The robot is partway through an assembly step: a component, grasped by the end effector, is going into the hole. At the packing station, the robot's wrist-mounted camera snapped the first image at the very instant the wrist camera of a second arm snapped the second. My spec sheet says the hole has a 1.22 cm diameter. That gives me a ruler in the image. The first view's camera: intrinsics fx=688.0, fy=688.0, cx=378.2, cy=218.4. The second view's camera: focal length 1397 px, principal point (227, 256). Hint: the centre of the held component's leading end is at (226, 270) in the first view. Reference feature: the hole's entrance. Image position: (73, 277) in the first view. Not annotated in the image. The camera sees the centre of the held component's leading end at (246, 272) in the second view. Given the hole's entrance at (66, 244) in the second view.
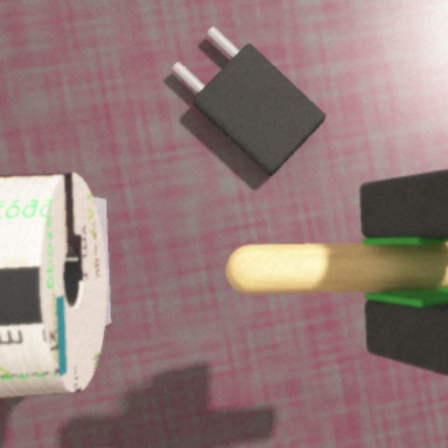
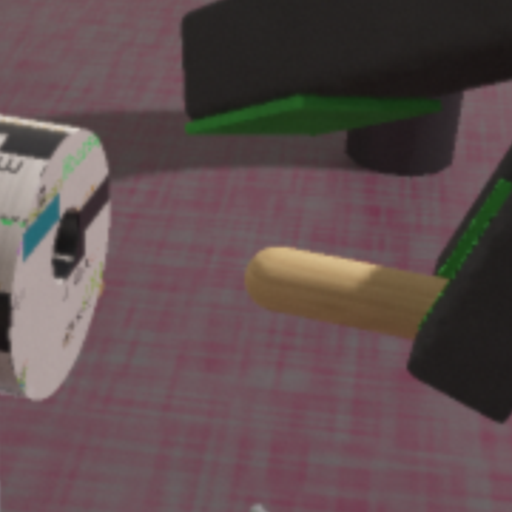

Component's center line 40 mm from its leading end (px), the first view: (413, 266)
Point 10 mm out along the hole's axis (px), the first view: (123, 275)
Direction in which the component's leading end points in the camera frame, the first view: [-0.99, 0.01, -0.14]
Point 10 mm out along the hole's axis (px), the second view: (123, 255)
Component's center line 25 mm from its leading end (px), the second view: (399, 303)
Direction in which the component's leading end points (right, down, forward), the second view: [-0.95, -0.19, 0.23]
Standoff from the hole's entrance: 30.9 mm
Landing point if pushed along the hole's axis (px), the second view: (66, 240)
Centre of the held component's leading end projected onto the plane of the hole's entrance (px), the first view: (71, 278)

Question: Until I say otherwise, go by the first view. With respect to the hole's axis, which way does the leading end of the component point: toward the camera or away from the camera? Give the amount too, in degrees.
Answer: Toward, 0.1 degrees

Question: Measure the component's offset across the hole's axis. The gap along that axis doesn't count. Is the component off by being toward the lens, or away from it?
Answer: Toward the lens, 0.9 mm.

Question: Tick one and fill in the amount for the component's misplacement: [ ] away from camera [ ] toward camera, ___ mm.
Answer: Toward camera, 0.9 mm

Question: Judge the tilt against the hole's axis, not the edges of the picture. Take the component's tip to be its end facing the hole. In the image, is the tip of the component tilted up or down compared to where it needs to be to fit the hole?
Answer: up

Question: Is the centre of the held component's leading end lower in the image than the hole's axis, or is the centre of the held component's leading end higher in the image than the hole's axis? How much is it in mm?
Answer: Lower, 0.1 mm
